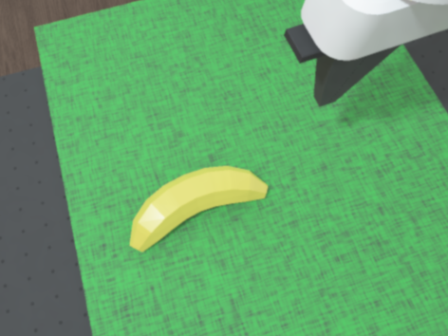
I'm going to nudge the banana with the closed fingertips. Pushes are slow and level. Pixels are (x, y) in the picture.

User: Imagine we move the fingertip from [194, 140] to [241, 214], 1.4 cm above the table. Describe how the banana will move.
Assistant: It slides, and turns clockwise by about 40° (seen from above).
